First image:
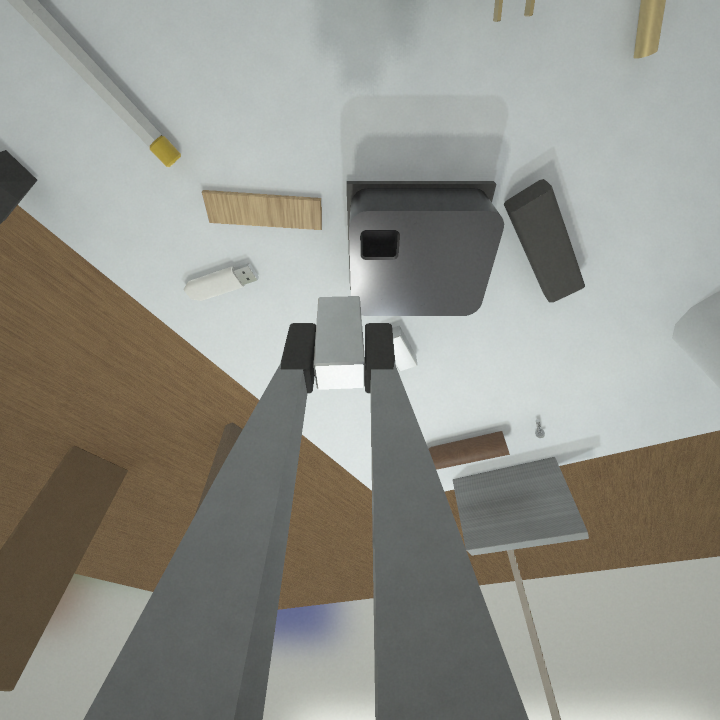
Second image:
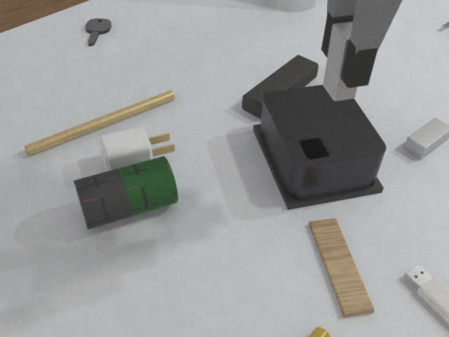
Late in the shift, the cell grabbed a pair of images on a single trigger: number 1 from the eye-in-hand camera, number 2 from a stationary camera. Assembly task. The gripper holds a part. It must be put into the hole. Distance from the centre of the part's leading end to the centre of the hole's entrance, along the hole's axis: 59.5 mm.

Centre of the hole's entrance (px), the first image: (379, 245)
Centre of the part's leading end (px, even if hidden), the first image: (339, 308)
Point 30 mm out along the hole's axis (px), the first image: (381, 275)
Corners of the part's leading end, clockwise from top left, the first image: (319, 297), (358, 296), (358, 319), (322, 320)
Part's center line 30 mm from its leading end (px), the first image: (340, 360)
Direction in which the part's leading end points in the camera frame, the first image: [-0.06, -0.69, 0.72]
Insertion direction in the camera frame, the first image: [0.00, -0.70, 0.72]
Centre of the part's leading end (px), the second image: (338, 92)
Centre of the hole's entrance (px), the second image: (314, 147)
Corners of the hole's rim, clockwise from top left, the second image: (298, 139), (319, 136), (330, 155), (308, 158)
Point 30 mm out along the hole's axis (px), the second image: (321, 112)
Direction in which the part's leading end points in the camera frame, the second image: [-0.01, 0.74, 0.68]
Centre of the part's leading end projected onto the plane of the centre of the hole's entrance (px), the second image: (321, 166)
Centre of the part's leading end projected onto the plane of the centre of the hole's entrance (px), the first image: (345, 241)

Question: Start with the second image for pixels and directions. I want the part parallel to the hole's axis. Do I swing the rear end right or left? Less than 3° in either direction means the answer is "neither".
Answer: neither

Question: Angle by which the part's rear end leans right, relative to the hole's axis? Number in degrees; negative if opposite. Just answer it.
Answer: -2

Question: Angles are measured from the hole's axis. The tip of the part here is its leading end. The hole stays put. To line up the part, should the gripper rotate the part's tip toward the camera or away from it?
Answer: Rotate the tip 3° away from the camera.

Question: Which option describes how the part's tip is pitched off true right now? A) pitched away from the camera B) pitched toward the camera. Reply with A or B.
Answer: B

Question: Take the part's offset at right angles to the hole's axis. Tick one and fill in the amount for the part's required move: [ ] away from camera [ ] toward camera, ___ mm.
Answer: Away from camera, 17.2 mm

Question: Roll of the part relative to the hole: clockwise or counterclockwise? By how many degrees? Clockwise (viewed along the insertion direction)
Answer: 0°

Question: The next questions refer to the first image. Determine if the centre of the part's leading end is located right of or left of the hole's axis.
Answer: Left
